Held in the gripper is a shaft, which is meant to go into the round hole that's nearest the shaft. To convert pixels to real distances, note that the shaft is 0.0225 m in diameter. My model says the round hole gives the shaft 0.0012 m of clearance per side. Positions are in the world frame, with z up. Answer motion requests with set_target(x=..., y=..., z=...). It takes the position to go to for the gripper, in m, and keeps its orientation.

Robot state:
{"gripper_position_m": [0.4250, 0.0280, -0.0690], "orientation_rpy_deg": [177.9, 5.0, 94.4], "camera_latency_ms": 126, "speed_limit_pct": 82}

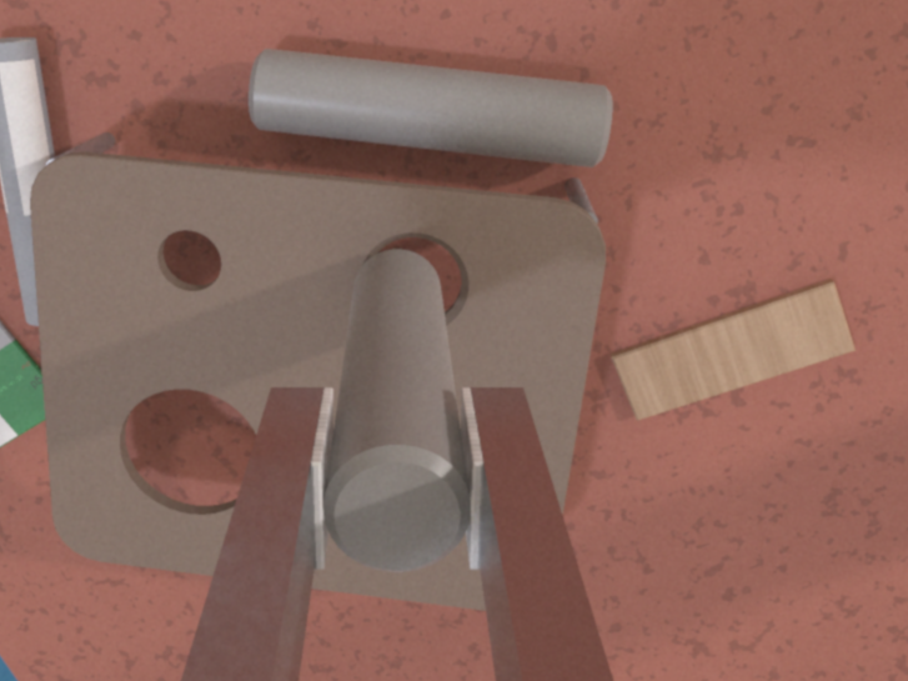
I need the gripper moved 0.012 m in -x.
set_target(x=0.4130, y=0.0280, z=-0.0690)
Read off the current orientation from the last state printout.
[177.9, 5.0, 94.4]
